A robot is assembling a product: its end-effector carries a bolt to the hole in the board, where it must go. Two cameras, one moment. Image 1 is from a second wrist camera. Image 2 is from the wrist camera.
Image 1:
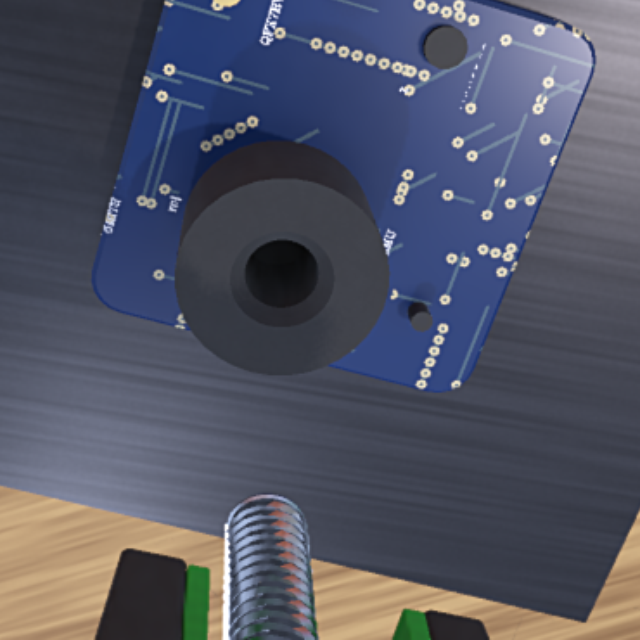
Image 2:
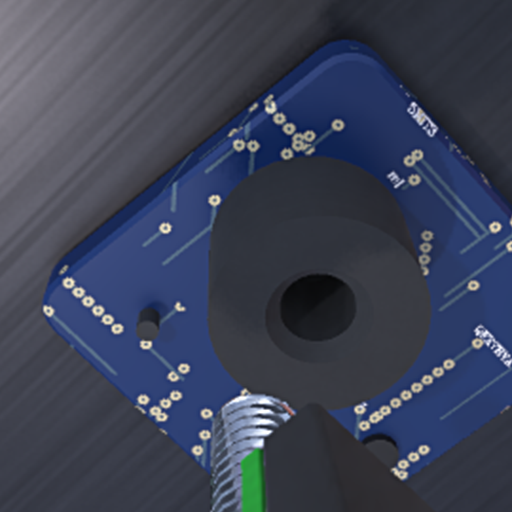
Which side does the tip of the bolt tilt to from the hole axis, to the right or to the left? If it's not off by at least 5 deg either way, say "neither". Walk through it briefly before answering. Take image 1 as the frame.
Tip at (266, 525)
10 mm back along its center line: (269, 605)
If it were straight, that would be at (269, 605)
The difference has a component of 0.0 px to the left
At about 11.52 px/mm, that's 0.0 / 11.52 = 0.0 mm
Its back end leans asin(0.0 / 10) = 0° that way
=> neither
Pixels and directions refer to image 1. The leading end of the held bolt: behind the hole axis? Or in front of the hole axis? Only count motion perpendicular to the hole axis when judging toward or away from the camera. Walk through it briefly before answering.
Image 1: tip at (266, 525), hole at (282, 280)
Image 2: tip at (255, 428), hole at (319, 316)
Let g be the gap along the axis, d the offset away from image 1's camera, and s the offset to the right in image 1
s ≈ -3.6 mm
In image 1 it looks 23.2 mm out along the axis: 0.43 g + 0.9 d + 0.03 s = 23.2
In image 2 it looks 8.5 mm out along the axis: 0.57 g - 0.5 d + 0.65 s = 8.5
Solving: g = 29.4 mm, d = 11.8 mm
=> Behind
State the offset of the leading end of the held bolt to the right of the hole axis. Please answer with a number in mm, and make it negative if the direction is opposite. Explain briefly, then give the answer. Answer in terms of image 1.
Tip at (266, 525), hole at (282, 280)
Gap along the axis ≈ 29.4 mm
Pushed straight in, it lands at (259, 365)
Its miss has a component of 28.4 px to the left
Scale that way ≈ 7.9 px/mm
Offset = 28.4 / 7.9 = 3.6 mm
=> -3.6
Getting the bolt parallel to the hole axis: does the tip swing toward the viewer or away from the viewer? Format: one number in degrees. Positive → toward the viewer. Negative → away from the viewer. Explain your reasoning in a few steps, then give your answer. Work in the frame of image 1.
Tip at (266, 525)
10 mm back along its center line: (269, 605)
If it were straight, that would be at (269, 605)
The difference has a component of 0.0 px toward the viewer
At about 9.44 px/mm, that's 0.0 / 9.44 = 0.0 mm
Its back end leans asin(0.0 / 10) = 0° that way
=> 0
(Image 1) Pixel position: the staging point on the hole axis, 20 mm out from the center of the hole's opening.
(291, 364)
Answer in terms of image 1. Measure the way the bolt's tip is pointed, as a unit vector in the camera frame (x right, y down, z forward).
[-0.02, -0.27, 0.96]
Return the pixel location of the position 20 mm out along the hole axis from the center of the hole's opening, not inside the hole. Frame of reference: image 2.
(337, 434)
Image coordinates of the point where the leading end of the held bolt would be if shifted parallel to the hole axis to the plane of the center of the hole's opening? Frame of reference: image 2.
(247, 252)
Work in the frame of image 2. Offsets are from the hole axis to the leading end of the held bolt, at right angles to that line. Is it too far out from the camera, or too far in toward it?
Too far in toward the camera, 9.6 mm.
